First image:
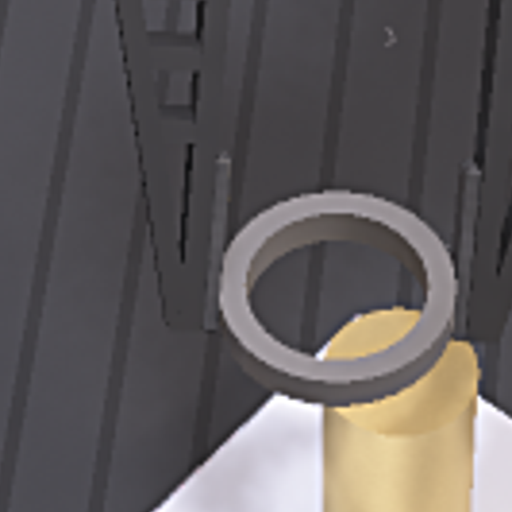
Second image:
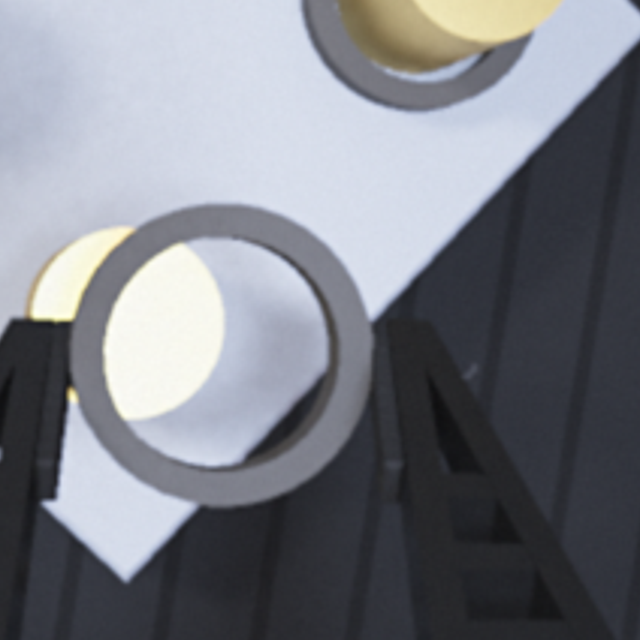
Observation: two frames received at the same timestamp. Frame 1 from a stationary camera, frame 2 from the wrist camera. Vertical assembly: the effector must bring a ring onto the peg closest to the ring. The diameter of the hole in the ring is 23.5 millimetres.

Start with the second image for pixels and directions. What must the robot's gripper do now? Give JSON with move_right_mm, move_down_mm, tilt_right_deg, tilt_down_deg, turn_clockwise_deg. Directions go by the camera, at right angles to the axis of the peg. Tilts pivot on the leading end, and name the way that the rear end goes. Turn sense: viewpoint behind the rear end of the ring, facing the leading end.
{"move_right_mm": -8.1, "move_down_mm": -2.7, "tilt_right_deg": 0, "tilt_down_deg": 0, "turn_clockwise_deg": 0}

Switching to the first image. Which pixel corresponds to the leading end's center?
[336, 312]

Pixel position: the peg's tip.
[399, 372]

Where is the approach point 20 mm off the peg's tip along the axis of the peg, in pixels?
[402, 278]

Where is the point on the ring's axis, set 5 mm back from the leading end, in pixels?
[336, 288]

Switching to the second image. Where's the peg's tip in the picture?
[128, 323]

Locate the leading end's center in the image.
[216, 351]

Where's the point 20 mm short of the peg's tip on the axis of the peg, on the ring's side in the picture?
[146, 329]

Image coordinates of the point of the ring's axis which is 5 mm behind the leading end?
[223, 354]

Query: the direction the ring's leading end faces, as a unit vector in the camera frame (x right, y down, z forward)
[-0.15, -0.03, 0.99]

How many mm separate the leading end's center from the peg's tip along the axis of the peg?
10.1 mm

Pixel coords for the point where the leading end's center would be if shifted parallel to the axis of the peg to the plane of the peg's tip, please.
[203, 347]

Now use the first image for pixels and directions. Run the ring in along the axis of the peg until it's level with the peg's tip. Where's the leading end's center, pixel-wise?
[336, 358]
